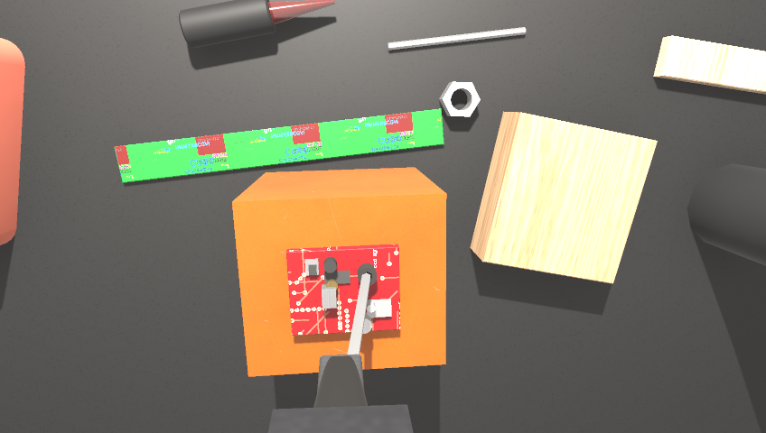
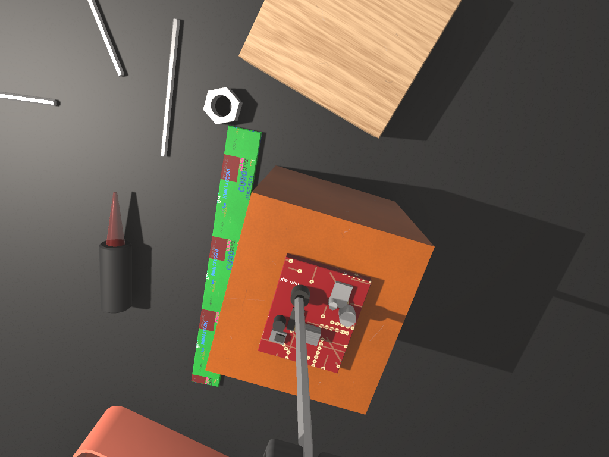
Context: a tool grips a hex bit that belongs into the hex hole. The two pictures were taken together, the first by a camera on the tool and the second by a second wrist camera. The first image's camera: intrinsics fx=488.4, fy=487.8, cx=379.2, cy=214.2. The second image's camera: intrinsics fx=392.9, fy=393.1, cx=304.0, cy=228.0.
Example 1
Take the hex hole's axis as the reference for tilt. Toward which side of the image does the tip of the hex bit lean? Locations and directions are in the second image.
Left

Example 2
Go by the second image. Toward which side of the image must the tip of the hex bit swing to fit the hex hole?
Right

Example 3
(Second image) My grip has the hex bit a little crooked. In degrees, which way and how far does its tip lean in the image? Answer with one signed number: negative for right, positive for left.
5°

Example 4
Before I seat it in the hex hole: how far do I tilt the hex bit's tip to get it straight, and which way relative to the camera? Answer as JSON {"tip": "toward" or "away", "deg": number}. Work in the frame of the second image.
{"tip": "away", "deg": 9}

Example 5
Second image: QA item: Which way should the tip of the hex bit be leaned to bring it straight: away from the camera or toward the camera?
The tip should be leaned 9° away from the camera.

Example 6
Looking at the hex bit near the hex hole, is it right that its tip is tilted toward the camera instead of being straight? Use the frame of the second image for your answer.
Yes
